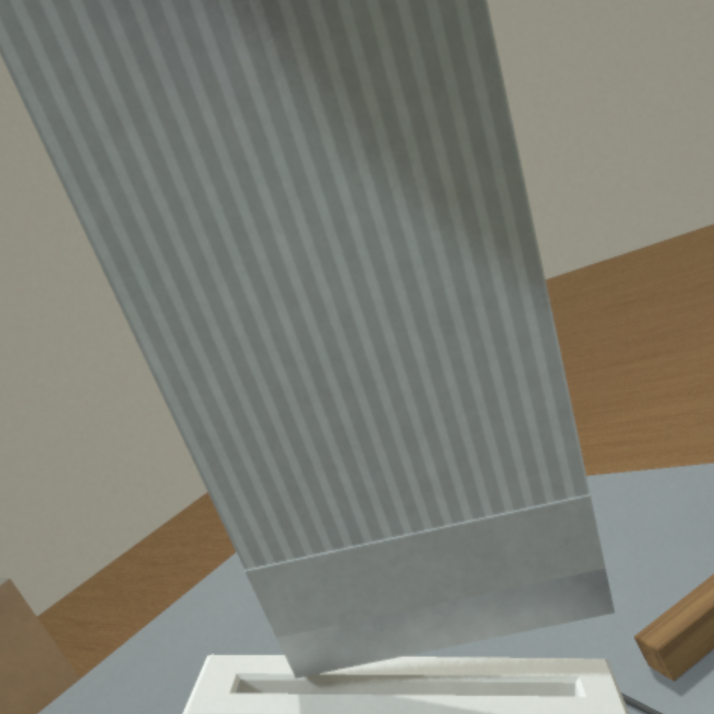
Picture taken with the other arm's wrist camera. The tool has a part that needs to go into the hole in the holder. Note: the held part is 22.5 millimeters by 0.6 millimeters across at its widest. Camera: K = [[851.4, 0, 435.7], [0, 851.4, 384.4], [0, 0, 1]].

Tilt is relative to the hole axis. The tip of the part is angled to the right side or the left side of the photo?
It is angled to the right side.

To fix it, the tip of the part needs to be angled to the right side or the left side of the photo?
It needs to be angled to the left side.

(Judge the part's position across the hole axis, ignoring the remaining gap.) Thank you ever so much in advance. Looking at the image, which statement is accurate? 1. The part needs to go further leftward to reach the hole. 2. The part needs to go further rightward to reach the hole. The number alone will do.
1

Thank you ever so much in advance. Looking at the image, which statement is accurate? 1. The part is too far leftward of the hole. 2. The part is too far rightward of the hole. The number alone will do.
2

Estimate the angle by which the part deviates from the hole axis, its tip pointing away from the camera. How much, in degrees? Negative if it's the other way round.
14.5

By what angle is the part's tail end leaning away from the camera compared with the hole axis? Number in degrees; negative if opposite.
-14.5
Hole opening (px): [408, 684]
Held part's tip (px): [452, 643]
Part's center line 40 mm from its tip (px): [245, 36]
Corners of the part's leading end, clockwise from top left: [302, 671], [607, 608], [609, 614], [301, 677]
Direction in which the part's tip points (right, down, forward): [0.25, 0.85, 0.47]
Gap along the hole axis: 0.0033 m
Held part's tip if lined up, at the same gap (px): [409, 643]
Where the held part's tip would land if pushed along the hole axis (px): [450, 685]
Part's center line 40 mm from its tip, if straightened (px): [472, 14]
